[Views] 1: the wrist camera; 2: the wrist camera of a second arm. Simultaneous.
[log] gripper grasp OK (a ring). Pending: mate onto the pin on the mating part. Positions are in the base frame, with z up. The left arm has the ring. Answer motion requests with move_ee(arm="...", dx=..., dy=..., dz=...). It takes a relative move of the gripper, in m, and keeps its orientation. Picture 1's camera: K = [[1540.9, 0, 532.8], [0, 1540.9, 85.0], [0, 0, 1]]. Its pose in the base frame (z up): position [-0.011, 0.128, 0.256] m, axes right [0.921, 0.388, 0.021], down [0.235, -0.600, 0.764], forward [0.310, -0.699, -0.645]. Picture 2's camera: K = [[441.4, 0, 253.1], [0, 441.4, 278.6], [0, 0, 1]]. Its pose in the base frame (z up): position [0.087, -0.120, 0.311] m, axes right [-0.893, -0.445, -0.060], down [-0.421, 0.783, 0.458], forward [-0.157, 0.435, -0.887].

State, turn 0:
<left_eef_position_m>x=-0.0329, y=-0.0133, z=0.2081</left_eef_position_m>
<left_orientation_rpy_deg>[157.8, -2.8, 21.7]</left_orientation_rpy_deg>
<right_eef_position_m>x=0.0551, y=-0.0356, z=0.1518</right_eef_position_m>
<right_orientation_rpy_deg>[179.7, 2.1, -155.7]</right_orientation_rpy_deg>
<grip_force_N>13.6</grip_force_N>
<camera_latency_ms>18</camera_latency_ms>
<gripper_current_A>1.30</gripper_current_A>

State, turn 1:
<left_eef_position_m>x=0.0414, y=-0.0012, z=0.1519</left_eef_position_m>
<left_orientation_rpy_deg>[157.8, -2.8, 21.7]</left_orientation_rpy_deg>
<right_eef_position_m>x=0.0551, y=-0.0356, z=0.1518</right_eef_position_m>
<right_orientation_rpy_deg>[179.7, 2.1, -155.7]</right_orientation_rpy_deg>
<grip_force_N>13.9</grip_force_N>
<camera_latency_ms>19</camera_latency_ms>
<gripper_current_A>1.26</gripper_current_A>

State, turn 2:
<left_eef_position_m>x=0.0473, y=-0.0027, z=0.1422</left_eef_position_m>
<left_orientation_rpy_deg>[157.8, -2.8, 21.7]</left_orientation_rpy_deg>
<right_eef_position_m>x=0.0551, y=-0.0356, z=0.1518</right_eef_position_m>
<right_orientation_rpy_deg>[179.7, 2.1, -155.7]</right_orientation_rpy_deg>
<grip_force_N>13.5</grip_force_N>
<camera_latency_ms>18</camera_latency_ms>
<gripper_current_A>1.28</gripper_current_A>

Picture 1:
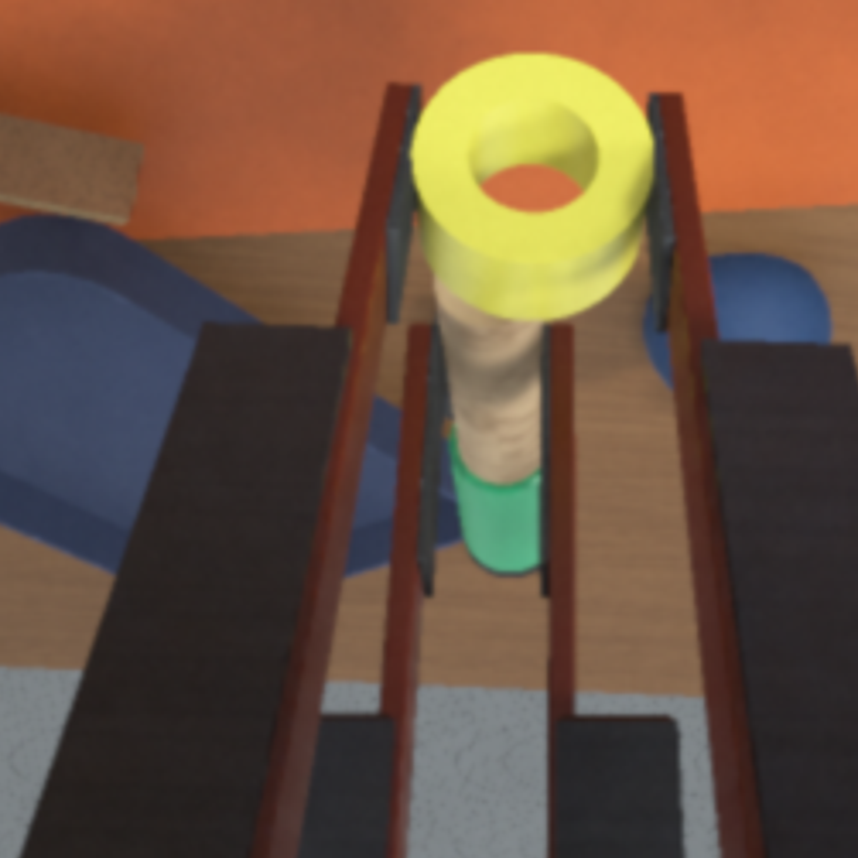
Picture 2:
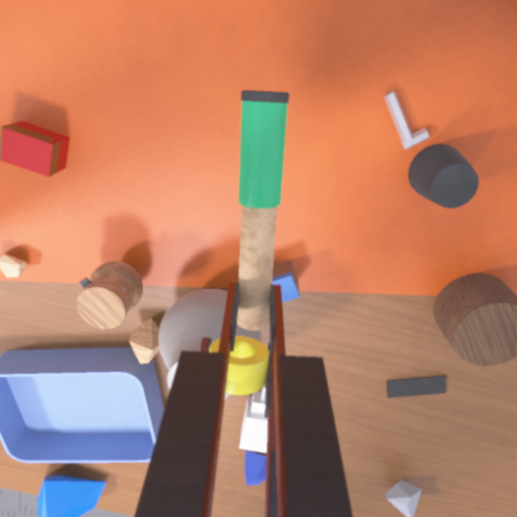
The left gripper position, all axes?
x=0.0473, y=-0.0027, z=0.1422
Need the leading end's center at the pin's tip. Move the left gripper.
move_ee(arm="left", dx=0.0007, dy=-0.0149, dz=-0.0010)
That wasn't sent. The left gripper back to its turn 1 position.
move_ee(arm="left", dx=-0.0059, dy=0.0015, dz=0.0097)
